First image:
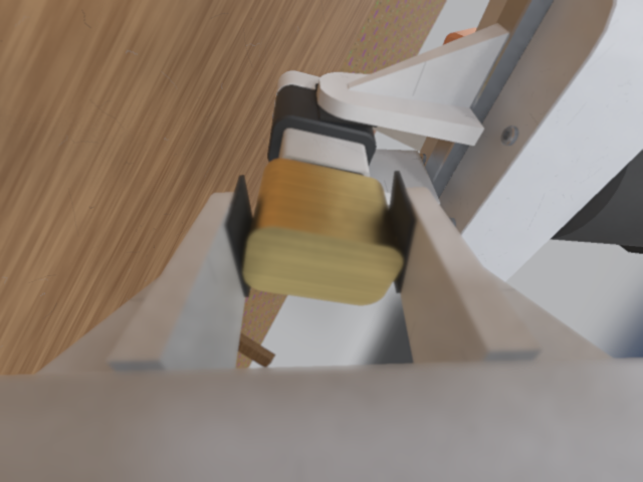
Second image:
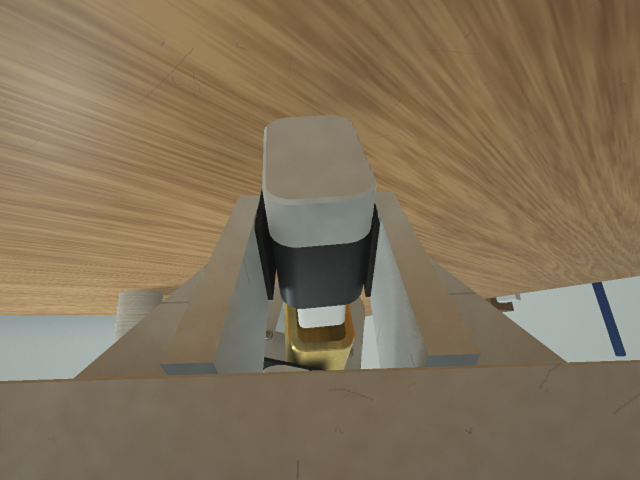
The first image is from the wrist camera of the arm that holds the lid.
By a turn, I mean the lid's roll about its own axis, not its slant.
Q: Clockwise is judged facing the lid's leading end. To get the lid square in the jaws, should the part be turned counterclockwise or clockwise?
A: clockwise

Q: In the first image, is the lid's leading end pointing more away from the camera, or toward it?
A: away

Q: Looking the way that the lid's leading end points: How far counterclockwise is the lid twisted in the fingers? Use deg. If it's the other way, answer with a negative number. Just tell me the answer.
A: -16

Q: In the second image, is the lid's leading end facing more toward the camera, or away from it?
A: toward
